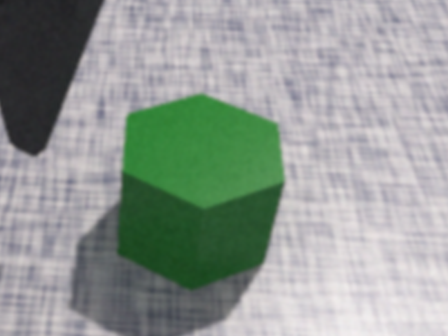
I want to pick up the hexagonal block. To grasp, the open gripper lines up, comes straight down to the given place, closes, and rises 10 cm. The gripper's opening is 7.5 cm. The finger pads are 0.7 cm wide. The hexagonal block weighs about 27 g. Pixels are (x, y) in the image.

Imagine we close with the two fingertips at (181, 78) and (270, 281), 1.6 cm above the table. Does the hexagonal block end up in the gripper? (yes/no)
yes
